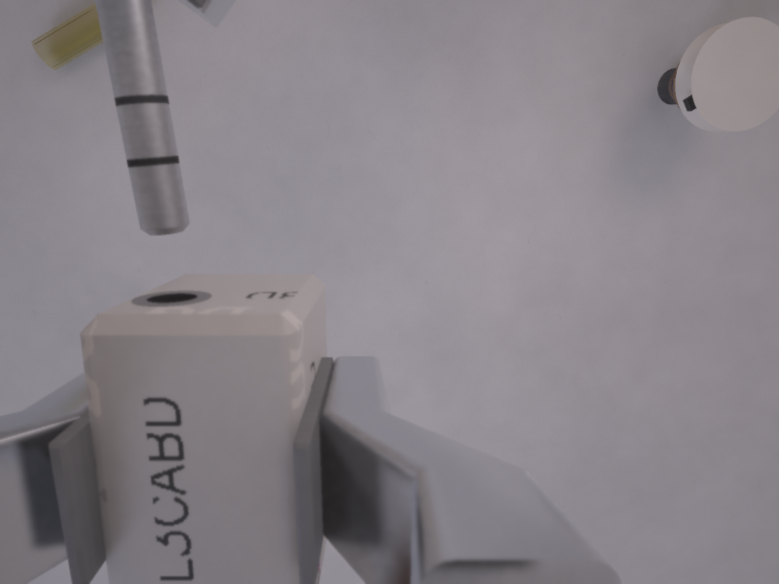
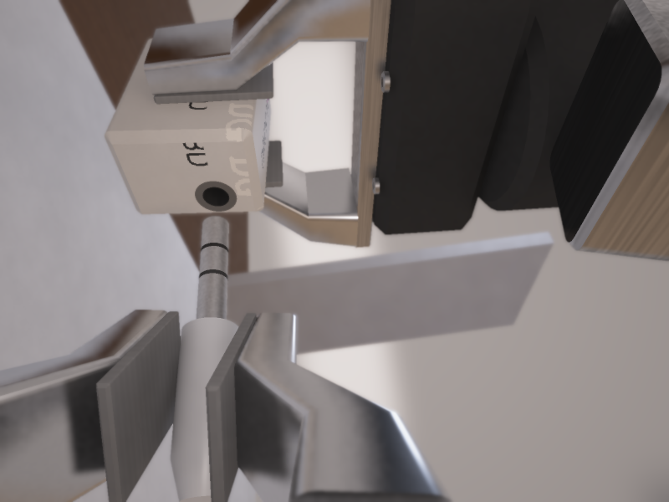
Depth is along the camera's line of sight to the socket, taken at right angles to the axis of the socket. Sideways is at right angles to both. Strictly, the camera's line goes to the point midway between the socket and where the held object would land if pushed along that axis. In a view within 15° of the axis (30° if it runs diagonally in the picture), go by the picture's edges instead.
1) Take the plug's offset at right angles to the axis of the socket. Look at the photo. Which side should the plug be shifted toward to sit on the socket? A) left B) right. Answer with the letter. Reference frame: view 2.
A
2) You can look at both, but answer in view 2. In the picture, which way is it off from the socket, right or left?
right
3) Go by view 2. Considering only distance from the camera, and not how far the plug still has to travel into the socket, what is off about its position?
It is too close to the camera
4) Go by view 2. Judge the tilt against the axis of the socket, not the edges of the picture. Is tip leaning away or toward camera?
toward
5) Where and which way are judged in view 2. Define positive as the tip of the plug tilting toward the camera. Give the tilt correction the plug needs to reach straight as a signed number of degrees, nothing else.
-3
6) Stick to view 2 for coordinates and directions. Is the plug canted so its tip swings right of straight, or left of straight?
Left
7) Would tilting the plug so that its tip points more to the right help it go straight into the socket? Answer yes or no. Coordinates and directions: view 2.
yes
